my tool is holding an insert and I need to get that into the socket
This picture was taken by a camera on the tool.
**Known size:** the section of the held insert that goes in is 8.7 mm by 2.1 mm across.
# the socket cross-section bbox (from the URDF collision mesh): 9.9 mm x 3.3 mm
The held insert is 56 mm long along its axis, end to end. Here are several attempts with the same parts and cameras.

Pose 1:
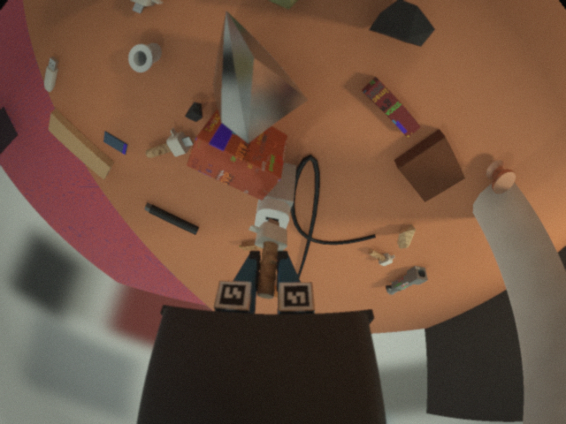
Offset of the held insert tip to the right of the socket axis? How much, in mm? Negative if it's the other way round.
1.2

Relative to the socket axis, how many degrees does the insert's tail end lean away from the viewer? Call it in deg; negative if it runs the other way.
-3

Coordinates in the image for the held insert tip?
[273, 220]

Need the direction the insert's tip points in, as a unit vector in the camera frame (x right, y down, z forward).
[0.06, -0.76, 0.65]

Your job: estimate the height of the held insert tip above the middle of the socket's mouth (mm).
8.0 mm

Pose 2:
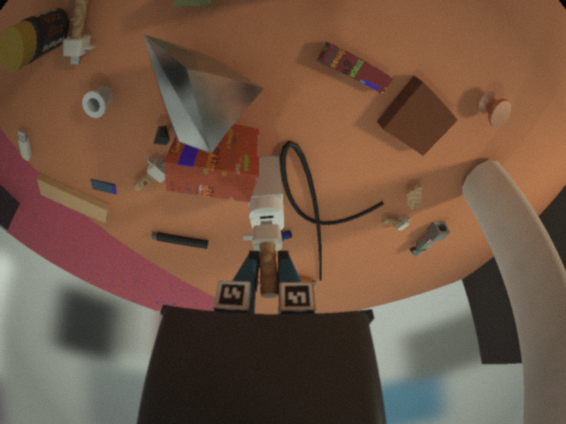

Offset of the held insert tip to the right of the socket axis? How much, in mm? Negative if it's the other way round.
-0.4

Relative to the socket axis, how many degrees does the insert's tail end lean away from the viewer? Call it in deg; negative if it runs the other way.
-8

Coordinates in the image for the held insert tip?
[266, 221]

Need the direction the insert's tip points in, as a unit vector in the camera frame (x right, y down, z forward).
[-0.08, -0.74, 0.67]

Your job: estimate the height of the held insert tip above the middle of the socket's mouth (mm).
6.3 mm

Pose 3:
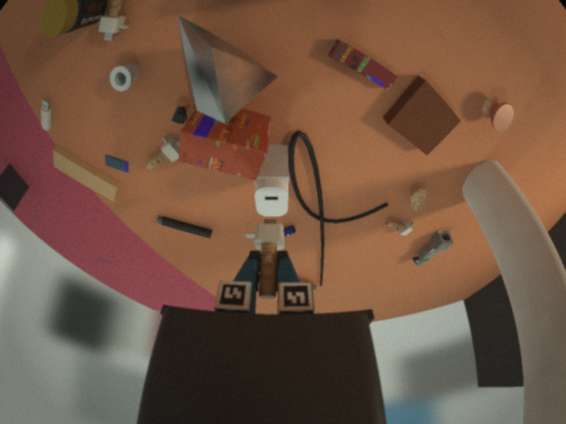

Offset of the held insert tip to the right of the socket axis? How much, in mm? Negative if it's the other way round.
0.0

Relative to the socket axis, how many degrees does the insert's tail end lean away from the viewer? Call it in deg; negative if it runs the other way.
0

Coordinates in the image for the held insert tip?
[270, 219]

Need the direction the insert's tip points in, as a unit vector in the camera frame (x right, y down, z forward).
[0.00, -0.79, 0.61]

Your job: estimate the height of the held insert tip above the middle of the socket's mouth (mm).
20.7 mm

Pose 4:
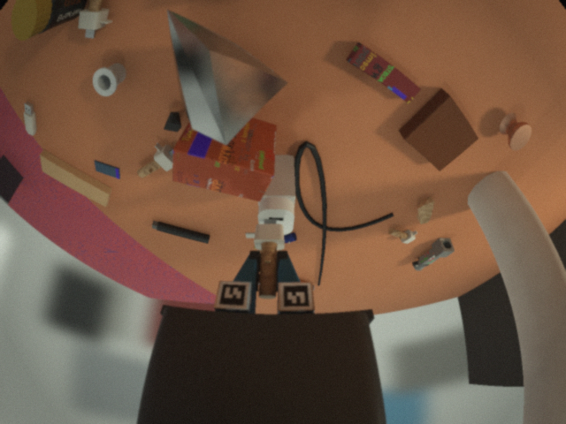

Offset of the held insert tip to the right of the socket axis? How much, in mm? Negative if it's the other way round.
-4.1

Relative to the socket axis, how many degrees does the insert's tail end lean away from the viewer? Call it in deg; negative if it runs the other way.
-3

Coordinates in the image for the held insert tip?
[270, 219]

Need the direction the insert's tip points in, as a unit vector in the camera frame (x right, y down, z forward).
[0.00, -0.79, 0.61]

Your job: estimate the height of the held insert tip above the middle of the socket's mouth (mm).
0.2 mm

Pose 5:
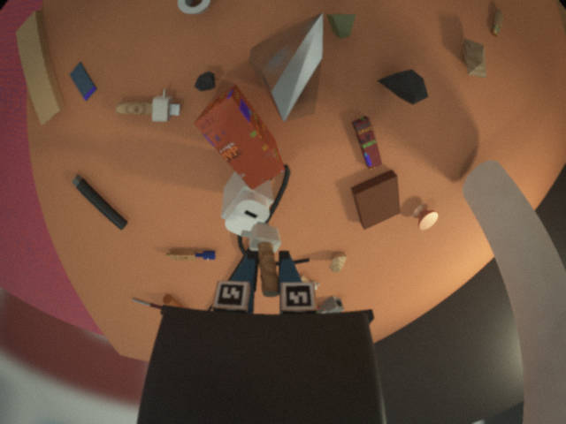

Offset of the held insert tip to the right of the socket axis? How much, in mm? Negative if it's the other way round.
8.0

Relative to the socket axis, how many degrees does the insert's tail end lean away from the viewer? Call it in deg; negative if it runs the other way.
2

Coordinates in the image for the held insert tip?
[262, 223]

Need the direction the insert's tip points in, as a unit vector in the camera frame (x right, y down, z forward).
[-0.14, -0.69, 0.70]

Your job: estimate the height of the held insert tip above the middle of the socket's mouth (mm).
4.8 mm

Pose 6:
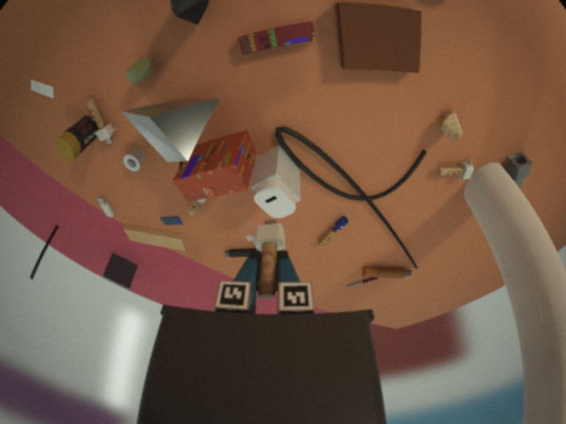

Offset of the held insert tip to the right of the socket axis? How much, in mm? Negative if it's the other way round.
1.5

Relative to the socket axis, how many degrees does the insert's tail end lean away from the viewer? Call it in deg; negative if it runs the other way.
0

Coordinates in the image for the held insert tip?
[270, 220]

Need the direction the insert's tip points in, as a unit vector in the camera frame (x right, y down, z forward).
[0.01, -0.76, 0.65]

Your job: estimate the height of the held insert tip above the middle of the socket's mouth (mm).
23.2 mm

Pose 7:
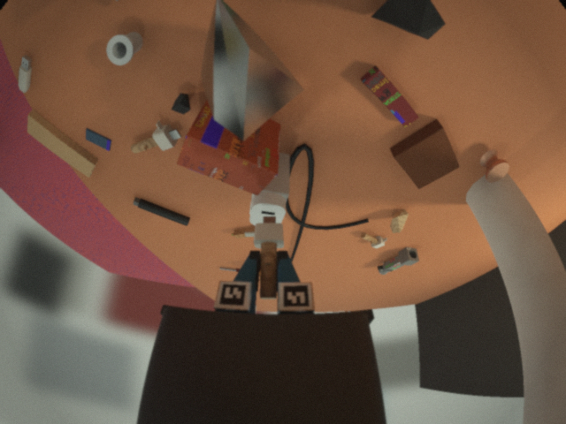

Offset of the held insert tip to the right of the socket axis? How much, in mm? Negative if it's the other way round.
1.3

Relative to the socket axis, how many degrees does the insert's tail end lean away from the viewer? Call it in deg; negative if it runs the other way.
0

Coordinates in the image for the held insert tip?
[269, 217]

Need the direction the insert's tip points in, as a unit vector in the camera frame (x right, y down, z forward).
[-0.01, -0.86, 0.52]

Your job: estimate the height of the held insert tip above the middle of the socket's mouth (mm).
8.9 mm

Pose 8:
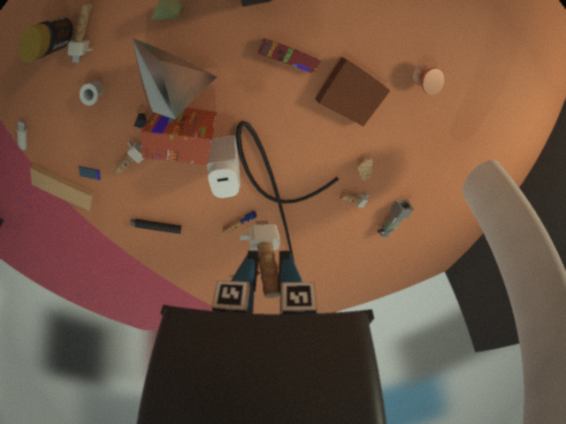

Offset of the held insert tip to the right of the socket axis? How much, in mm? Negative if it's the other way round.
29.0

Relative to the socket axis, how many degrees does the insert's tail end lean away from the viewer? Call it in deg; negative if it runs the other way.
-3

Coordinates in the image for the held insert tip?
[261, 221]

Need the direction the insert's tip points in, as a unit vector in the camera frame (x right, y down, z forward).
[-0.17, -0.74, 0.65]

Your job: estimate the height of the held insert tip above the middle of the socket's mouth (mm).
54.0 mm
